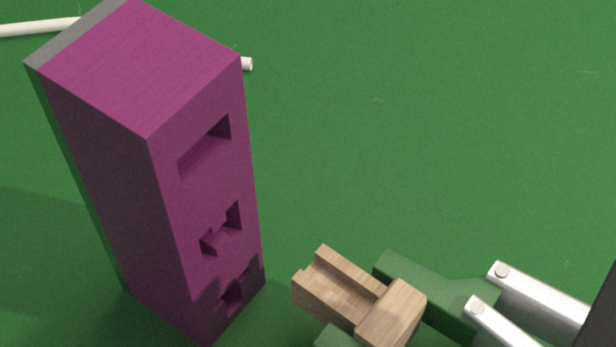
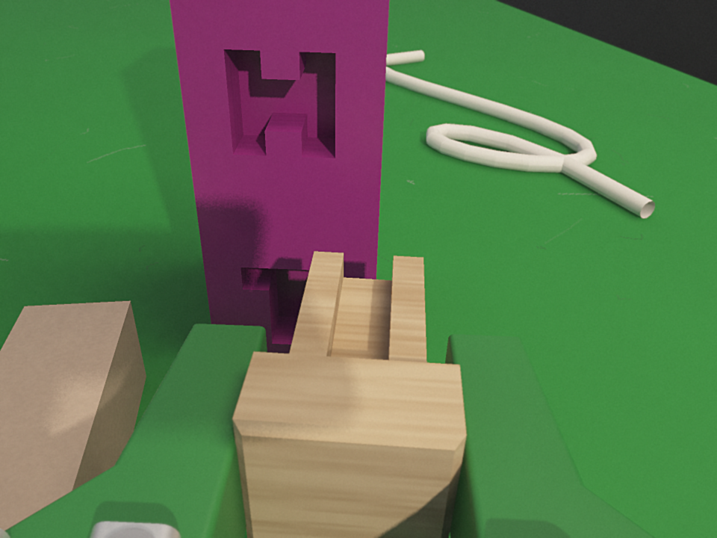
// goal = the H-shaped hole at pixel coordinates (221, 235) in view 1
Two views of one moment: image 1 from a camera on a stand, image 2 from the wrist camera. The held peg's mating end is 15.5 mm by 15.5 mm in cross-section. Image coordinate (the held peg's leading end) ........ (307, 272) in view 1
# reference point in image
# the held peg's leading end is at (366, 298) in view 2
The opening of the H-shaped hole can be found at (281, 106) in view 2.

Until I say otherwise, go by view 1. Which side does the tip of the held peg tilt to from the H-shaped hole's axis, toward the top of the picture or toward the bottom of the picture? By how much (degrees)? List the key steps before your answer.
Tip at (307, 272)
30 mm back along its center line: (386, 329)
If it were straight, that would be at (388, 325)
The difference has a component of 3.8 px toward the bottom of the picture
At about 3.41 px/mm, that's 3.8 / 3.41 = 1.1 mm
Its tail end leans asin(1.1 / 30) = 2° that way, so its tip points toward the top of the picture
So: Up, 2°
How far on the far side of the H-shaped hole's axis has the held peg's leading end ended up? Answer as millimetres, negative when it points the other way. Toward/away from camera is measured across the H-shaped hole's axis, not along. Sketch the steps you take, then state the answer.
View 1: tip at (307, 272), H-shaped hole at (221, 235)
View 2: tip at (366, 298), H-shaped hole at (281, 106)
Let g be the gap along the axis, d the offset away from view 1's camera, and s the offset downward in view 1
s ≈ -4.6 mm
In view 1 it looks 28.6 mm out along the axis: 0.91 g + 0.41 d = 28.6
In view 2 it looks 22.4 mm across the axis (right is positive): 0.74 d - 0.67 s = 22.4
Solving: g = 19.7 mm, d = 26.1 mm
So: 26.1
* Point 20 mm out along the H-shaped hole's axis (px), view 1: (276, 271)
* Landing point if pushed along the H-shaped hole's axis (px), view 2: (369, 233)
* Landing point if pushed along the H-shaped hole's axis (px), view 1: (257, 240)
